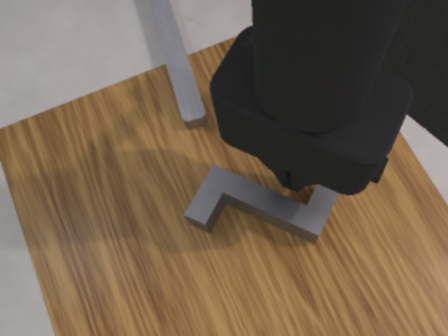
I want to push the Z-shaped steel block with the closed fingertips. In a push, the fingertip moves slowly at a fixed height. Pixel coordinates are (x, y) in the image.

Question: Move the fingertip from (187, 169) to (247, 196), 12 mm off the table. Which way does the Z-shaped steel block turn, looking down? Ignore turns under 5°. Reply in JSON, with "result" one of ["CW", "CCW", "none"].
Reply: {"result": "none"}
